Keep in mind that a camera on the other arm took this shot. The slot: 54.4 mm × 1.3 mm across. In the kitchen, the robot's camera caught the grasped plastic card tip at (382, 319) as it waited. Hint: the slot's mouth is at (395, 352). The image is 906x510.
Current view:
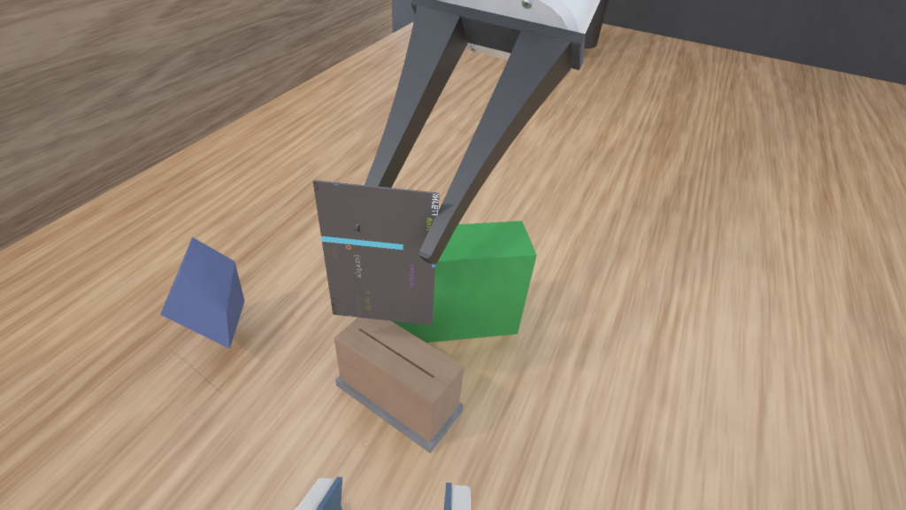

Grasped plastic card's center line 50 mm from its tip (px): (379, 250)
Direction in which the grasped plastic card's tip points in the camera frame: [-0.06, 0.74, 0.67]
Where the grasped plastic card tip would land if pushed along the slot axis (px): (383, 345)
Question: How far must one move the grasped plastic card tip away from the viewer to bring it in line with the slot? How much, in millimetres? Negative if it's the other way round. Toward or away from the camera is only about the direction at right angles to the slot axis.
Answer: -5.4
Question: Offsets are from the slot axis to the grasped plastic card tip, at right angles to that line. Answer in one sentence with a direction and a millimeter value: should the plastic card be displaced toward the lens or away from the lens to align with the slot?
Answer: It should be displaced 5.4 mm toward the lens.
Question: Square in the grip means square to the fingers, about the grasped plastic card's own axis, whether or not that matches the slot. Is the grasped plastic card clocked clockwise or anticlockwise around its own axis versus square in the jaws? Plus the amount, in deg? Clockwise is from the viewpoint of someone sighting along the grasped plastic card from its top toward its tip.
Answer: Anticlockwise, 22 degrees
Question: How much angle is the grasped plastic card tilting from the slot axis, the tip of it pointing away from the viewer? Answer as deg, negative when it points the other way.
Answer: 0
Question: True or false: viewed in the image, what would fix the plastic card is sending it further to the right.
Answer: True
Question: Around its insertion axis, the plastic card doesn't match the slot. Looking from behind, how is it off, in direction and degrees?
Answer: Counter-clockwise by 30°
